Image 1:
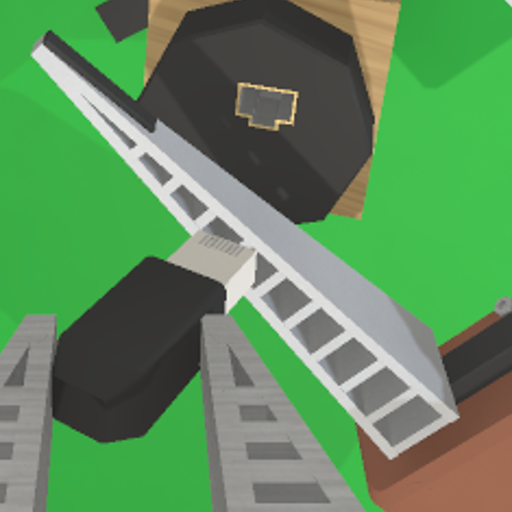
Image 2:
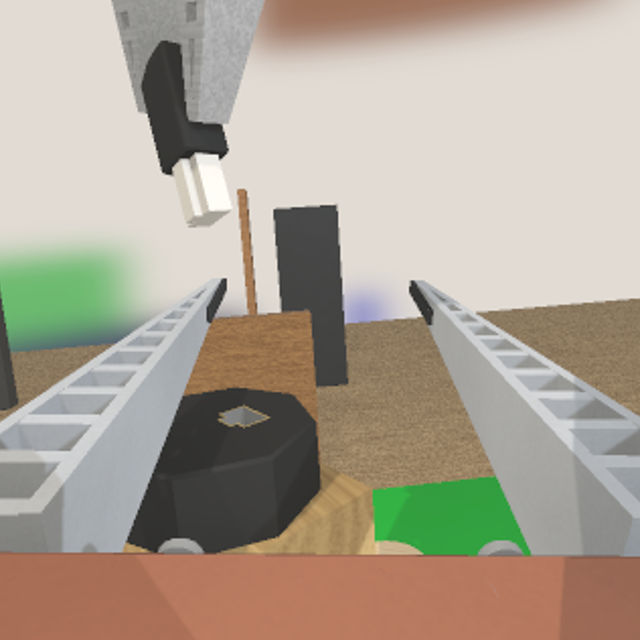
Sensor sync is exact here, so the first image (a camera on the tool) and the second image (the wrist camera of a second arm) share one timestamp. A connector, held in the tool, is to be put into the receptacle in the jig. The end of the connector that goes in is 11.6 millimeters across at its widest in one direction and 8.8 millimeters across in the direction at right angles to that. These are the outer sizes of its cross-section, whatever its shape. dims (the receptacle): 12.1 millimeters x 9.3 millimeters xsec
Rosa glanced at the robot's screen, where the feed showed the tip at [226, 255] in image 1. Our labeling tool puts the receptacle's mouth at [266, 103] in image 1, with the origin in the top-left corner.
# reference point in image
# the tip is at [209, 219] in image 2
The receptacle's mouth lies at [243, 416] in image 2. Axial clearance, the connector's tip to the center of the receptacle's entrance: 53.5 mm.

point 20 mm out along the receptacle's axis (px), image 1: [254, 144]
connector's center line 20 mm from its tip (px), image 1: [169, 314]
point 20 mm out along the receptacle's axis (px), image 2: [237, 344]
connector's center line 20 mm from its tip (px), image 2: [191, 145]
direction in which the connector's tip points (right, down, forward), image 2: [0.26, 0.96, -0.11]
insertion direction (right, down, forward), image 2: [0.07, 0.99, 0.15]
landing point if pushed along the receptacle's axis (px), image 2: [229, 421]
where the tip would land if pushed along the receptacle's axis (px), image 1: [264, 121]
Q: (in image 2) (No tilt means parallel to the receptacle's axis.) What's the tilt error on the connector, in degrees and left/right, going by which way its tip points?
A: 9° right
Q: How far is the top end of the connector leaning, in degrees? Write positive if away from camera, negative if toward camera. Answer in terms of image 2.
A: +16°
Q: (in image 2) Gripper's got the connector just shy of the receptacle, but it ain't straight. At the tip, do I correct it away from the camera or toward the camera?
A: Away
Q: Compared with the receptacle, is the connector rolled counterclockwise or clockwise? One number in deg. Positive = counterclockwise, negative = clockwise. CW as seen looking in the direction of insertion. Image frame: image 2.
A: 3
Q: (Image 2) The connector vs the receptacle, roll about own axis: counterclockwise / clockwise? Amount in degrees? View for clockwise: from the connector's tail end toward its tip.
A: 3° counterclockwise
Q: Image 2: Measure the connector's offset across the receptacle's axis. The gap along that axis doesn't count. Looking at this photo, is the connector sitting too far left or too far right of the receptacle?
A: It's sitting too far left.
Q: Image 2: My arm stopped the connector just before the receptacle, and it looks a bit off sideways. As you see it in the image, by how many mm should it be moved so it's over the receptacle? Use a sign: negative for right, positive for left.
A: -4 mm
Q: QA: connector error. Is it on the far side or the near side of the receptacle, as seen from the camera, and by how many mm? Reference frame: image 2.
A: Near side, 2 mm
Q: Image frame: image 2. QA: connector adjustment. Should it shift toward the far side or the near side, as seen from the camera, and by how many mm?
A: Far side, 2 mm
